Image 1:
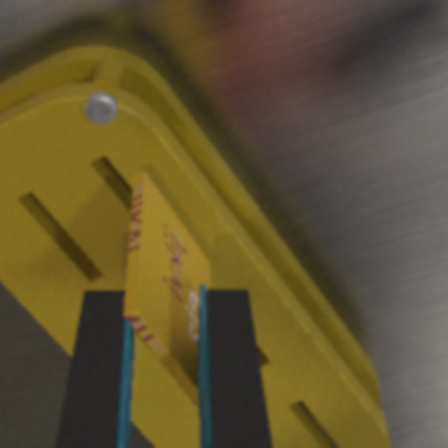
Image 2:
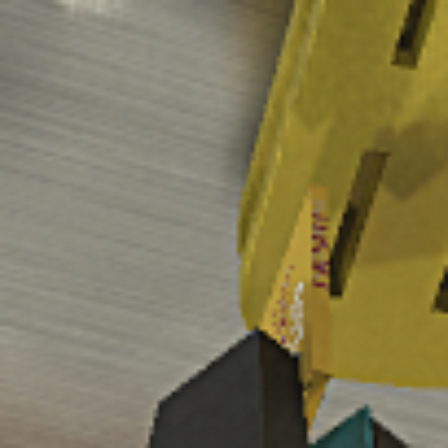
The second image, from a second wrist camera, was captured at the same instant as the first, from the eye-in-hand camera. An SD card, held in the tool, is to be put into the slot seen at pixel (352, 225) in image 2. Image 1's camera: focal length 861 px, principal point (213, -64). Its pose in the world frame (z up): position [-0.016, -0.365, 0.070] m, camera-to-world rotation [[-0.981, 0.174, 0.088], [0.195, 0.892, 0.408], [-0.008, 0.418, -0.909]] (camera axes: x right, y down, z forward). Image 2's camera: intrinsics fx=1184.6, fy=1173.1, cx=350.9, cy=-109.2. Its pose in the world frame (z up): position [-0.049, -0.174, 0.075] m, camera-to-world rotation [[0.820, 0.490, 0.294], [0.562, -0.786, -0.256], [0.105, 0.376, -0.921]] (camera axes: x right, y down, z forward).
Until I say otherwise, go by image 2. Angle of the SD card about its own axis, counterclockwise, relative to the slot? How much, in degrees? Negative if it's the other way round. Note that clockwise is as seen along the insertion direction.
-2

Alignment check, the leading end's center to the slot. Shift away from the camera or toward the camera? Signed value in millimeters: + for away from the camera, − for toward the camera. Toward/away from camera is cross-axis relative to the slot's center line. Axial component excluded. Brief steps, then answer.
Image 2: leading end at (292, 257), slot at (352, 225)
Image 1: leading end at (172, 219), slot at (133, 204)
Let g be the gap along the axis, d the offset away from image 2's camera, and s the offset to the right in image 2
s ≈ -8.6 mm
In image 2 it looks 2.6 mm out along the axis: 0.62 g + 0.78 d + 0.03 s = 2.6
In image 1 it looks 1.8 mm out along the axis: 0.67 g - 0.38 d + 0.63 s = 1.8
Solving: g = 8.9 mm, d = -3.4 mm
Answer: 3.4

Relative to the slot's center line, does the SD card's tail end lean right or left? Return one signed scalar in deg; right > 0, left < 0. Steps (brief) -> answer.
Leading end at (292, 257)
10 mm back along its center line: (291, 310)
If it were straight, that would be at (297, 310)
The difference has a component of 5.3 px left
At about 8.13 px/mm, that's 5.3 / 8.13 = 0.7 mm
Its tail end leans asin(0.7 / 10) = 4° that way, so its leading end points right
Answer: -4

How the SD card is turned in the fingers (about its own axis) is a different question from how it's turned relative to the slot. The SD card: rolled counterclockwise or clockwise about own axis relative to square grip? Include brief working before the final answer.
Across its leading end, its midline runs from (284, 255) to (300, 258)
Square in the fingers, that would run from (286, 252) to (297, 261)
So it's rolled about 30° counterclockwise
Answer: counterclockwise
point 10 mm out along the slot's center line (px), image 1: (128, 242)
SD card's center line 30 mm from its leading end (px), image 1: (171, 355)
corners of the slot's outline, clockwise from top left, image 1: (89, 162), (104, 155), (176, 243), (161, 250)
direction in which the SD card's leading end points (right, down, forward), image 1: [-0.04, -0.38, 0.93]
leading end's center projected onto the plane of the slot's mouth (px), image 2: (288, 214)
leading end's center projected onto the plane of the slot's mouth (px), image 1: (175, 186)
